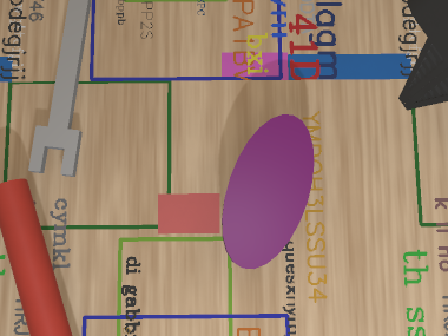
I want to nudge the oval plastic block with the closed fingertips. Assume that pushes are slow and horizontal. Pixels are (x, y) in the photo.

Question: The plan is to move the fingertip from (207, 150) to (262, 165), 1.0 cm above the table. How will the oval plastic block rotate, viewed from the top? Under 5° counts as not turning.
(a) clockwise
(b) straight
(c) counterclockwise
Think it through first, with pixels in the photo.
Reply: In the photo, it goes mostly right.
The center of mass is at (266, 192).
The push's line passes above the center of mass.
Pushing right, above the center of mass, turns it clockwise.
Answer: a
